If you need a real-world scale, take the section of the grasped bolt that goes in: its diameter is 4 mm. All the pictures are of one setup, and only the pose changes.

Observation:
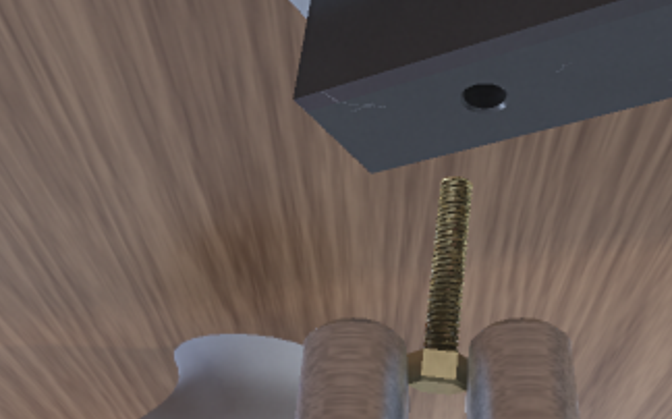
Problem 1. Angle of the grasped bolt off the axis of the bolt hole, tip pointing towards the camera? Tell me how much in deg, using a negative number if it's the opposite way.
+6

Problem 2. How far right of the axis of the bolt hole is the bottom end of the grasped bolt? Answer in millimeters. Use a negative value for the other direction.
-3.3
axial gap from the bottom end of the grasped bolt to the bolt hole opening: 12.9 mm

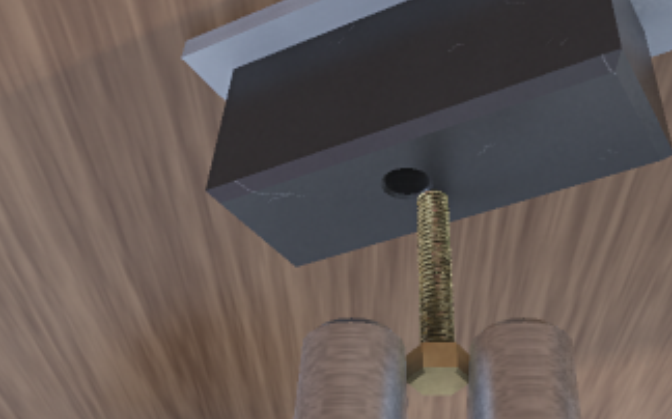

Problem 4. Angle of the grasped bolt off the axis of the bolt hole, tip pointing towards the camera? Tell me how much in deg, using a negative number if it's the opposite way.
0

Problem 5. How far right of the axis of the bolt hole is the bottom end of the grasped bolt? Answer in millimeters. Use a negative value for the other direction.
+3.3
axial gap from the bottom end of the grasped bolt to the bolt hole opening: 0.2 mm

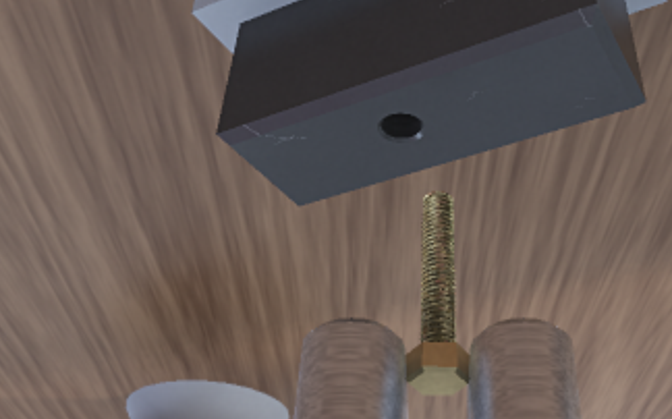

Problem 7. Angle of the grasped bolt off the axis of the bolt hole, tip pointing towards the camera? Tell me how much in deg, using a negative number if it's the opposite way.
-3

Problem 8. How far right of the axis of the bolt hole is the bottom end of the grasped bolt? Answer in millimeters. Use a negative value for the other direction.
+5.0
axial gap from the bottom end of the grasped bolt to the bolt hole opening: 11.4 mm

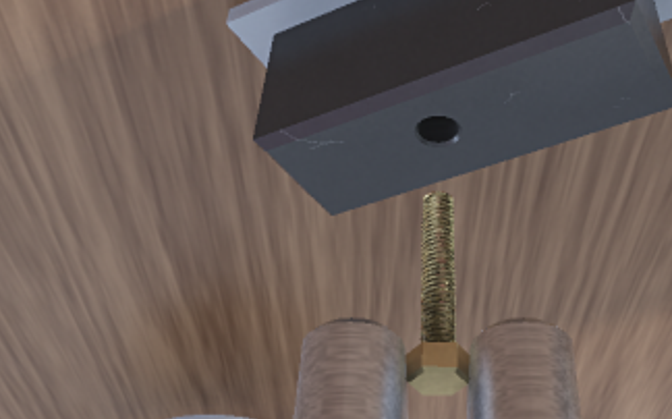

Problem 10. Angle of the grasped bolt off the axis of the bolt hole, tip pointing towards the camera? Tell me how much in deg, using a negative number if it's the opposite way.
0

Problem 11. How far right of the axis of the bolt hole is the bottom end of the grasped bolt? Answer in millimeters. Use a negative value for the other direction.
0.0
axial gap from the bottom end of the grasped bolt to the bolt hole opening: 11.4 mm

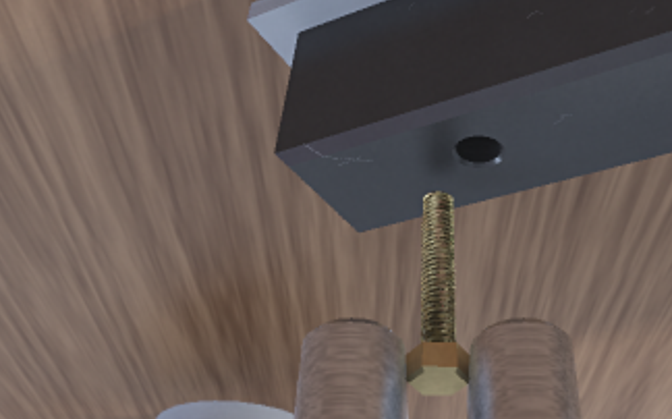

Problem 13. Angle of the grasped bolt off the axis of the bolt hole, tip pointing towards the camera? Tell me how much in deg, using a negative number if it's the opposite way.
-3

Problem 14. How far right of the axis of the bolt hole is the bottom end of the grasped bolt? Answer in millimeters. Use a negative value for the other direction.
-4.9
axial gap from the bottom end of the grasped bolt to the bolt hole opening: 2.7 mm

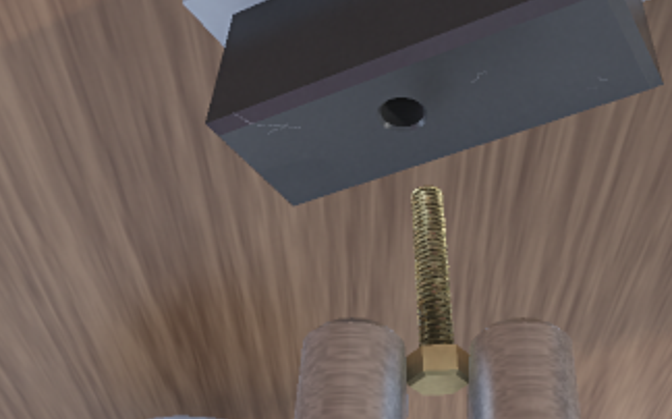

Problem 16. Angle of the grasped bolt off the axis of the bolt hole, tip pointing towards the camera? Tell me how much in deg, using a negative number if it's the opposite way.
+4

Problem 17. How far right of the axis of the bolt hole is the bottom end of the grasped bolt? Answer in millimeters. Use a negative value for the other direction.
+3.3
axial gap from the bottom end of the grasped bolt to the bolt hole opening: 8.0 mm

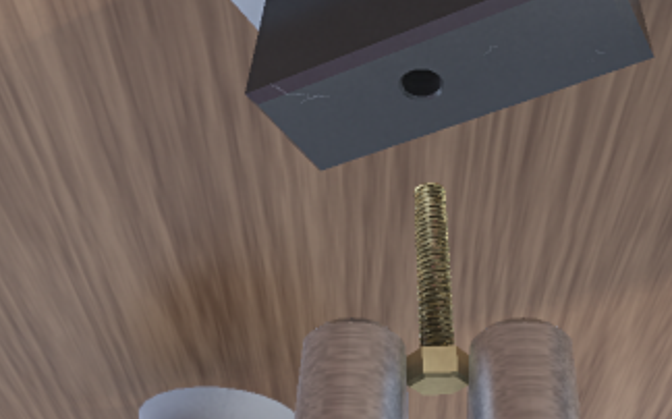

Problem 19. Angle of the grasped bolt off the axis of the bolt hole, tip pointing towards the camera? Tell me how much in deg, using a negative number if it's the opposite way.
+7

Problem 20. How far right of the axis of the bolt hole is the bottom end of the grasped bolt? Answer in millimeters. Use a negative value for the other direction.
+1.3
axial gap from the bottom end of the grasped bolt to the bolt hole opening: 20.0 mm

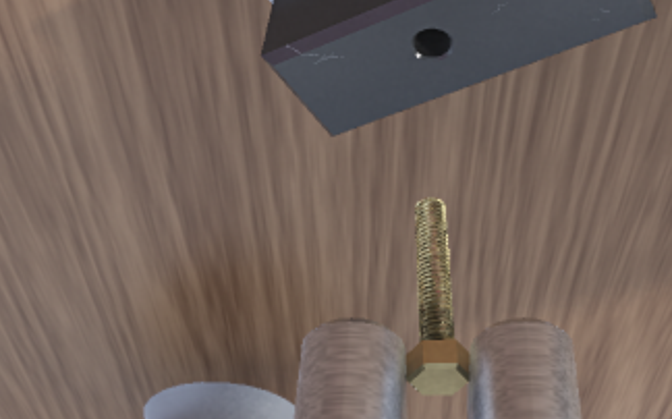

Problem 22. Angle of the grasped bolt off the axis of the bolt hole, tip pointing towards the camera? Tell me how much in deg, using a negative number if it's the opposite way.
-2

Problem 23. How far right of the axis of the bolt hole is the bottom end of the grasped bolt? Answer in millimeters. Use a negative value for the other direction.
-0.1
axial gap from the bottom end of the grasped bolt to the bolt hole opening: 26.5 mm
